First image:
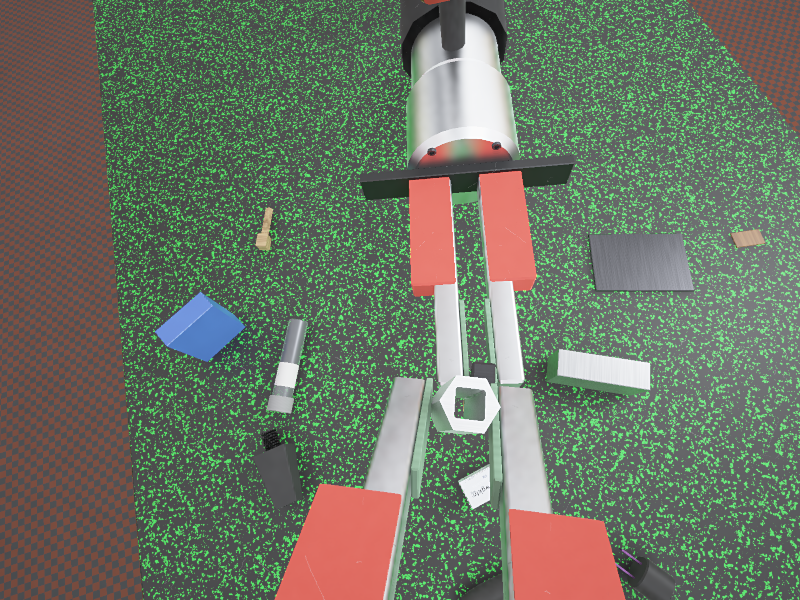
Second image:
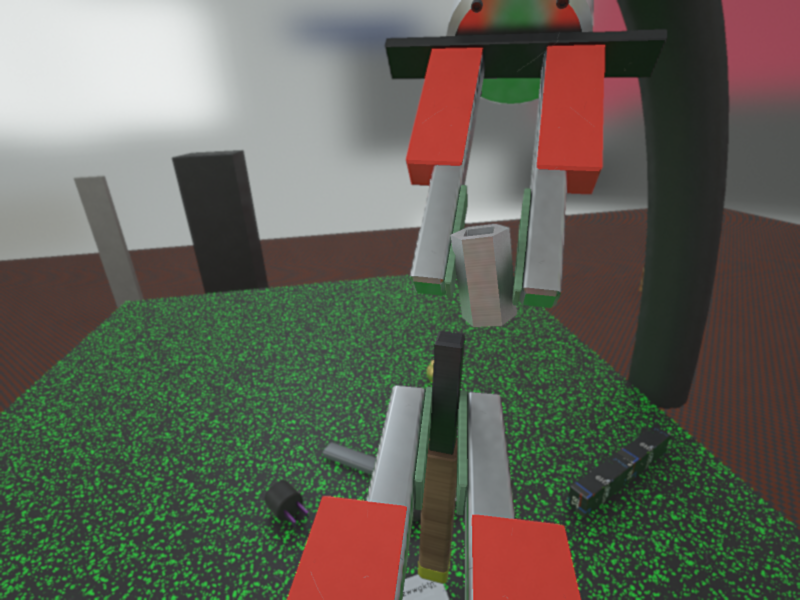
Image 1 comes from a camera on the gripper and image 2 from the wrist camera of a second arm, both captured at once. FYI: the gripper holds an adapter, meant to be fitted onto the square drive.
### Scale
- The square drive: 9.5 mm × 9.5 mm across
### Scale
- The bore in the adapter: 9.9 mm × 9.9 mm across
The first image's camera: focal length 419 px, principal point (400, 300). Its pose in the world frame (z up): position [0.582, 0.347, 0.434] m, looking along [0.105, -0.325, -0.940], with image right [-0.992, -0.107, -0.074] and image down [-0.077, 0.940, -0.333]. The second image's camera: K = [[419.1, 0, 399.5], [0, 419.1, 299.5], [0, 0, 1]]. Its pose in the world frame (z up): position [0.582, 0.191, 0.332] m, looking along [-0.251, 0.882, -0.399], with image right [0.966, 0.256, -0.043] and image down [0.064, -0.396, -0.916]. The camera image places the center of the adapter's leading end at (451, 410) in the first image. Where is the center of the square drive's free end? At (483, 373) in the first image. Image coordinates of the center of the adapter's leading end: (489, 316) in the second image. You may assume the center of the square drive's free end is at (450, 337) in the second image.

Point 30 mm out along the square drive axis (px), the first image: (488, 359)
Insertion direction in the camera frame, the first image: [0.13, 0.33, 0.94]
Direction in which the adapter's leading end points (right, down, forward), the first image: [-0.07, 0.31, 0.95]
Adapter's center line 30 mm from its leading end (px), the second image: (479, 237)
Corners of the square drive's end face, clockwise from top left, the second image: (440, 330), (463, 333), (460, 344), (436, 341)
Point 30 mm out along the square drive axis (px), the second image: (456, 253)
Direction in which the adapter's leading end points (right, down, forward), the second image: [0.18, 0.92, 0.35]
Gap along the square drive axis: 2.1 mm
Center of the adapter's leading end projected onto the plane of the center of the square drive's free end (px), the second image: (488, 321)
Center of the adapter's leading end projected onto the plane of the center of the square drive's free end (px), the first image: (451, 410)

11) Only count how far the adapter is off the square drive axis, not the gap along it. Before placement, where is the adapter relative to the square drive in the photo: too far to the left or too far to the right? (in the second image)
It's too far to the right.

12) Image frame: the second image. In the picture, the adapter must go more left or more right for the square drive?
More left

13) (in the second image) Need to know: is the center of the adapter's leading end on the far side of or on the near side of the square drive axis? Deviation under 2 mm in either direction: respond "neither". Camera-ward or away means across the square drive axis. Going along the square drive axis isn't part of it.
Far side
